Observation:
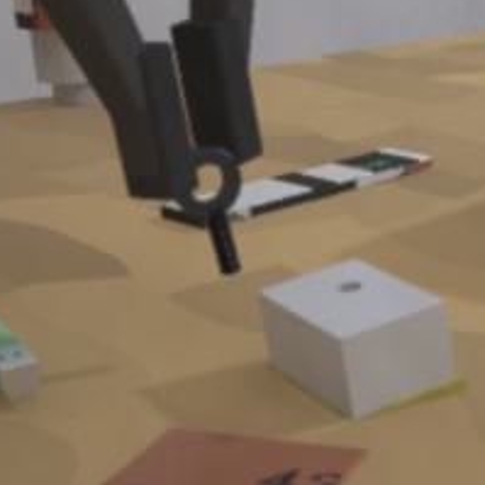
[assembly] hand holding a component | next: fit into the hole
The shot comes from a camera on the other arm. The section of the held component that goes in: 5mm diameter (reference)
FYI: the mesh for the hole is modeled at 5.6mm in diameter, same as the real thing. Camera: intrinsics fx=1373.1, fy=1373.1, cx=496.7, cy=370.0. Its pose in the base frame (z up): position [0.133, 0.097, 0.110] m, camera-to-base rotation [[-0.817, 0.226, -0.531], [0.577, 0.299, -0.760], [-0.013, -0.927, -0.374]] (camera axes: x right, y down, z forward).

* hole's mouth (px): (349, 287)
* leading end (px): (230, 271)
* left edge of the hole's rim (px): (336, 289)
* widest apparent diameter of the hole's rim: 27 px
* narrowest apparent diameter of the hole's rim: 10 px
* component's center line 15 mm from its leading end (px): (213, 208)
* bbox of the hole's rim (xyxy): [336, 281, 362, 292]
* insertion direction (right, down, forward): [0.10, 0.90, 0.43]
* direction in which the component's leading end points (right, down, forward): [0.15, 0.86, 0.50]

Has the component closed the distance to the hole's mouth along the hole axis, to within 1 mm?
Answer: yes
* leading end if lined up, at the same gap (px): (348, 284)
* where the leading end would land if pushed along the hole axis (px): (231, 273)
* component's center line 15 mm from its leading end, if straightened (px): (218, 206)

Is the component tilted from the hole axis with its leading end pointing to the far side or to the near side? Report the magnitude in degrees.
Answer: 4° to the far side

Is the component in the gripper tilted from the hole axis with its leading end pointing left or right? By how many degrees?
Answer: 3° right

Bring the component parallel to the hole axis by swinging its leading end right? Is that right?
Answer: no

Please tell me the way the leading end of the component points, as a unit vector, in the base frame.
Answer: [-0.19, -0.04, -0.98]

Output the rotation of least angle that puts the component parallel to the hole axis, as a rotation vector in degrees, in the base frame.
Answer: [2, -5, 0]

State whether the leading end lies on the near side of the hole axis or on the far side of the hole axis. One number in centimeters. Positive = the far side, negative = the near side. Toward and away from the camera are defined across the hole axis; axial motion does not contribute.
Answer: +2.00

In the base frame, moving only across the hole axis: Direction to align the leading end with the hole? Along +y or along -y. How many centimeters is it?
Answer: 2.81 cm +y

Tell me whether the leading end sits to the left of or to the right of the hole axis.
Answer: left

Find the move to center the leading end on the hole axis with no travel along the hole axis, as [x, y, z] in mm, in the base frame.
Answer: [-13.8, 28.1, 1.5]
